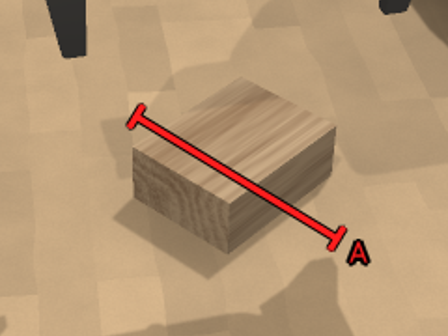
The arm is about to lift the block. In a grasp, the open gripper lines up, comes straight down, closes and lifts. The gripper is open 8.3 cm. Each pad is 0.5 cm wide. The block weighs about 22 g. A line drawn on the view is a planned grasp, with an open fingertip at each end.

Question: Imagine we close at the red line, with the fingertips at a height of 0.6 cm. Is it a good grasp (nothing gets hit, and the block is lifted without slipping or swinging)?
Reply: Yes
